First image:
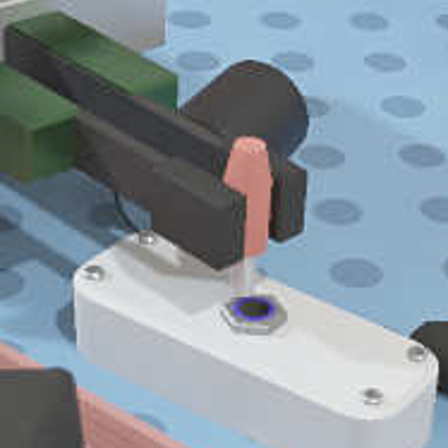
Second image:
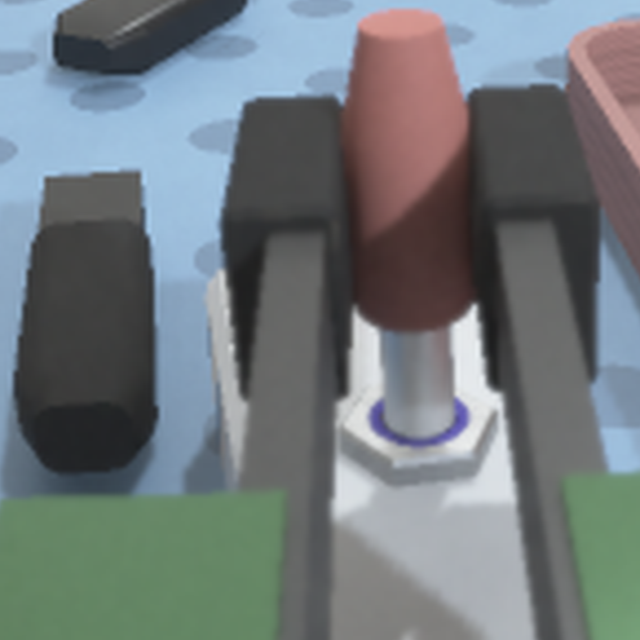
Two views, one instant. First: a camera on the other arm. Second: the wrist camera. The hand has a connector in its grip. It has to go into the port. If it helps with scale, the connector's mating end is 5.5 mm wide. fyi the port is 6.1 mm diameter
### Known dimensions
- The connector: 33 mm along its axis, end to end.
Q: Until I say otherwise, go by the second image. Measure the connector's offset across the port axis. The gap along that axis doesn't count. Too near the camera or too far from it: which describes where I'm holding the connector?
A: Too near the camera.

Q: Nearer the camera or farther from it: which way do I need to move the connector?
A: Farther from it.
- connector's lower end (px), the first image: (241,292)
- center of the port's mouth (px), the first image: (254,308)
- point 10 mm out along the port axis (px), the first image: (255,266)
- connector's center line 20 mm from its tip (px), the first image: (246,204)
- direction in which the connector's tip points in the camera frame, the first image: [-0.14, 0.78, 0.61]
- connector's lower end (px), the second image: (420,424)
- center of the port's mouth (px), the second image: (418,417)
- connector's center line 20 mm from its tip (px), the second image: (408,191)
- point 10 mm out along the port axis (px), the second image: (417,309)
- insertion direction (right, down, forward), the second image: [-0.02, 0.90, 0.43]
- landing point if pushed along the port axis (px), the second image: (420,444)
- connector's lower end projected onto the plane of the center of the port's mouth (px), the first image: (241,300)

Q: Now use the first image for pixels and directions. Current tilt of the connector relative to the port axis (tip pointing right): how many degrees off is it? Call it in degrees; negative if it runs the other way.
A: -1
